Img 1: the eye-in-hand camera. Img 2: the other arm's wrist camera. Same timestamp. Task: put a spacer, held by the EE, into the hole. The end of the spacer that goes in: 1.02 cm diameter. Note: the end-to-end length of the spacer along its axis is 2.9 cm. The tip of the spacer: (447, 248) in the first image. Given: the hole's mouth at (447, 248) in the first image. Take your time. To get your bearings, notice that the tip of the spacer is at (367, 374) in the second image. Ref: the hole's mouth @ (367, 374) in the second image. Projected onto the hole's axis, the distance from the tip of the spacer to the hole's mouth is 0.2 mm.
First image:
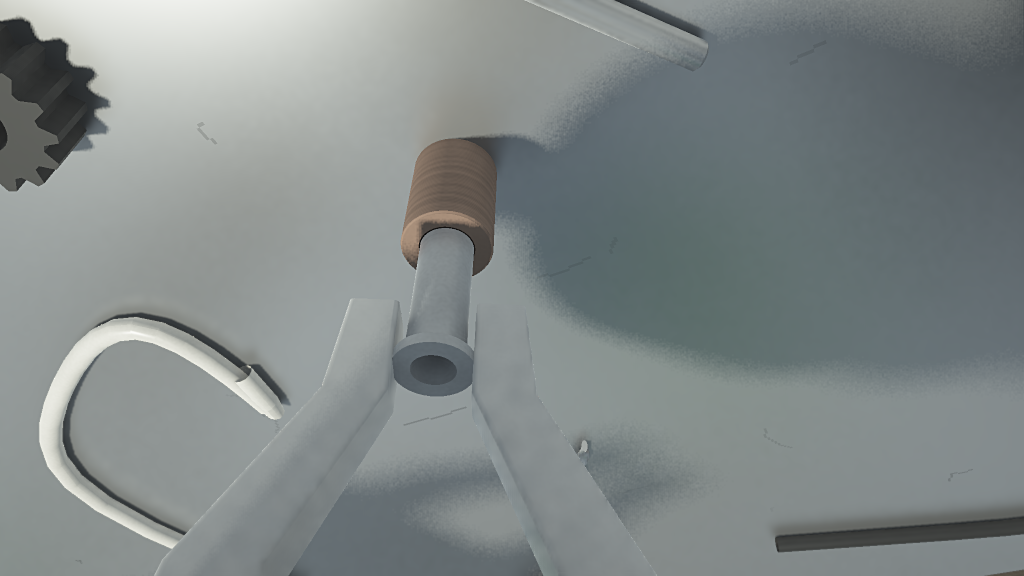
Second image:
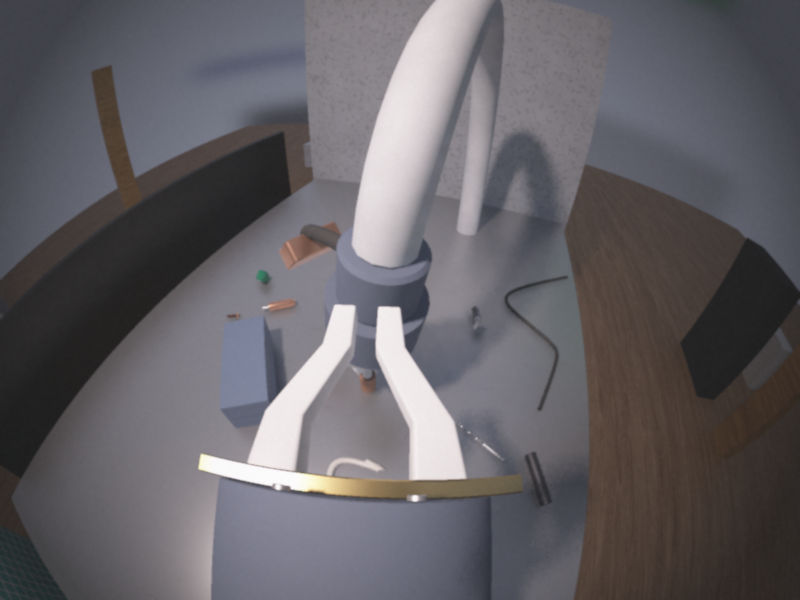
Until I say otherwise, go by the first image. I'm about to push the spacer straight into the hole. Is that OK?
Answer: Yes. It's lined up and straight, so slide it straight in.
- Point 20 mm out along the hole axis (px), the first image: (437, 326)
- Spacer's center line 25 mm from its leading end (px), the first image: (435, 349)
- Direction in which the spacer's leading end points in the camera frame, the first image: [0.01, -0.70, 0.71]
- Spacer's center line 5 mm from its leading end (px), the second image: (367, 371)
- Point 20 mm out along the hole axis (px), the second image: (366, 363)
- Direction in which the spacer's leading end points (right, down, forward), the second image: [-0.04, 0.74, 0.67]
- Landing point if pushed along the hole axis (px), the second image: (367, 374)
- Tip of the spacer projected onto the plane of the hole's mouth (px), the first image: (447, 248)
